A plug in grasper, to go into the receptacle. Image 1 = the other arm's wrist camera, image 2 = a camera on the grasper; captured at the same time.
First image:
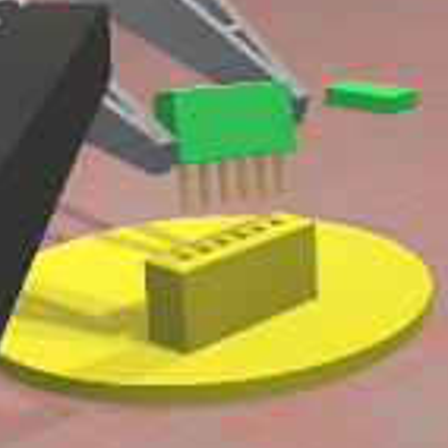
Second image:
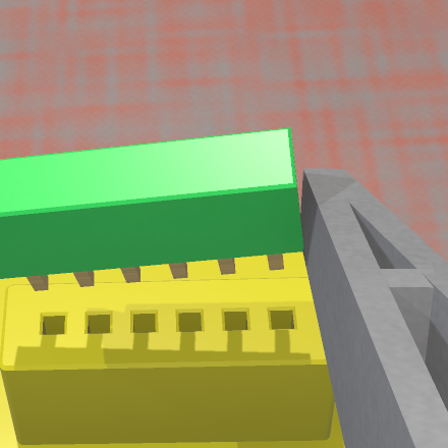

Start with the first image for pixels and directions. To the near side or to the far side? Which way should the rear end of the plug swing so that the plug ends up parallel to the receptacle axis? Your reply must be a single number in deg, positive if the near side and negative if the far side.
+15

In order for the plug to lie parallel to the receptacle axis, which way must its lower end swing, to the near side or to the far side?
Far side

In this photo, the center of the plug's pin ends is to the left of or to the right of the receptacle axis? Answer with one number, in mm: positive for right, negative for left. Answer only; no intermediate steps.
+1.2

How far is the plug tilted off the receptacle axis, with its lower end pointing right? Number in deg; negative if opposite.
+4

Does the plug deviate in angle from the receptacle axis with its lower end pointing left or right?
Right

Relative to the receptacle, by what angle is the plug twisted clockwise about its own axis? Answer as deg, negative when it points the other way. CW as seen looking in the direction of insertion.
0

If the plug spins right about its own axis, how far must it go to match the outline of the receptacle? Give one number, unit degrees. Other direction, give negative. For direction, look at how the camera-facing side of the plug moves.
0
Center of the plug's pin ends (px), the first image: (237, 202)
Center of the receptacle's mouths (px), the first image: (232, 238)
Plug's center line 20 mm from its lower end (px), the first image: (225, 101)
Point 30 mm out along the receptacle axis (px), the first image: (225, 91)
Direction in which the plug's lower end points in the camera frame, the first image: [0.12, 0.99, -0.06]
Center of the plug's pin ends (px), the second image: (156, 273)
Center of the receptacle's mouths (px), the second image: (167, 320)
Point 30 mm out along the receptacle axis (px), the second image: (158, 135)
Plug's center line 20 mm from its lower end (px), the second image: (124, 189)
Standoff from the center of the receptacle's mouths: 7.5 mm
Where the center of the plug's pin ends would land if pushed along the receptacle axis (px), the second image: (159, 314)
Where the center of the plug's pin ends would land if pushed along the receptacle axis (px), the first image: (238, 238)

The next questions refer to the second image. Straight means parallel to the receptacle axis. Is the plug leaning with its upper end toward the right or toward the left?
Its upper end is leaning toward the left.

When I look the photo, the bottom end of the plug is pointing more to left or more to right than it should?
right
